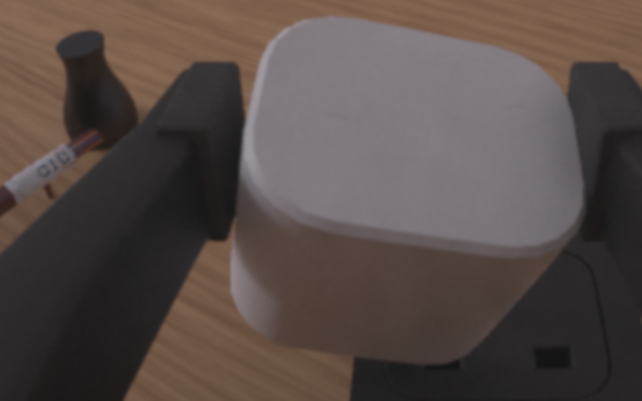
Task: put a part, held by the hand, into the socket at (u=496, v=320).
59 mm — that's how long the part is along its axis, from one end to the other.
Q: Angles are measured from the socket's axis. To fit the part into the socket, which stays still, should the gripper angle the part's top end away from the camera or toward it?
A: Angle the top end 13.0 degrees away from the camera.
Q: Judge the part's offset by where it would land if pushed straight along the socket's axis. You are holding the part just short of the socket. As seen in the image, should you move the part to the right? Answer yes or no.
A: Yes
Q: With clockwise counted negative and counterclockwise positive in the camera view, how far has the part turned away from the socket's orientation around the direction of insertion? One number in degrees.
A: +1.9°
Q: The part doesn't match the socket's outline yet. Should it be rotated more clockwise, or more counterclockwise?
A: It should be rotated more clockwise.
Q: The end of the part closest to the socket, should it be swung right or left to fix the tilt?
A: It should be swung right.
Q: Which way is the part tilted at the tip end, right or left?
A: Left
